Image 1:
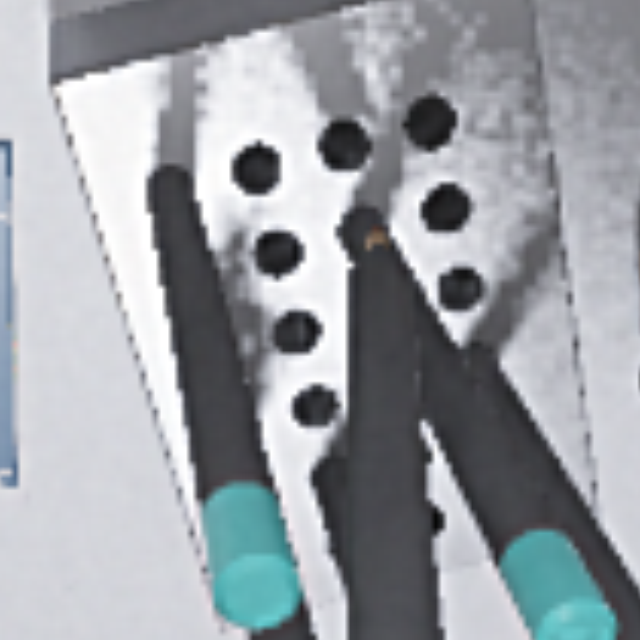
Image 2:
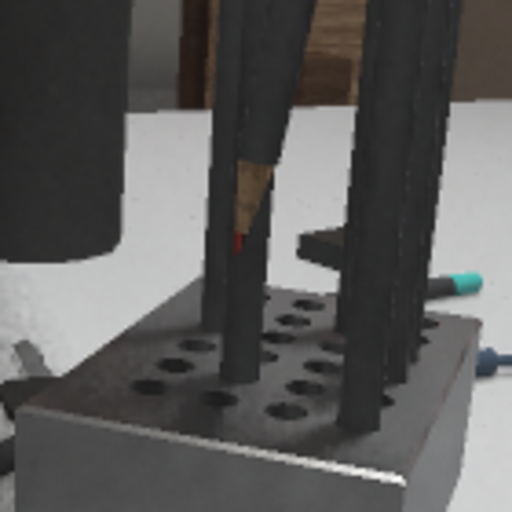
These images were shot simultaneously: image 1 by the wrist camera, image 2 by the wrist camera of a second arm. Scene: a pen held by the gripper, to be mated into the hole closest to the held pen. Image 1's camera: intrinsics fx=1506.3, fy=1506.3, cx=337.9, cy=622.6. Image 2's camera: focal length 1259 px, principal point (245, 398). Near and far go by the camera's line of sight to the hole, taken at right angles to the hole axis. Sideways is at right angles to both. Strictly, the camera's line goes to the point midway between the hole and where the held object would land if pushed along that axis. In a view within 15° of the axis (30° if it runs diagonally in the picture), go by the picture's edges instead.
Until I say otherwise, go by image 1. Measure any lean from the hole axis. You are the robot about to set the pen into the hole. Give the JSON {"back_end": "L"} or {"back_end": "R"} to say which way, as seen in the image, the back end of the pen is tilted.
{"back_end": "L"}
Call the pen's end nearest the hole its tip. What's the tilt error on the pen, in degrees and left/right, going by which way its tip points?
8° right
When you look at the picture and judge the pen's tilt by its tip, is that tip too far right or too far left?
The tip is too far right.
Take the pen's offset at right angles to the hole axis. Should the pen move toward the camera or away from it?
toward
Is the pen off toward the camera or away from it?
away
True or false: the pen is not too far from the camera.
False
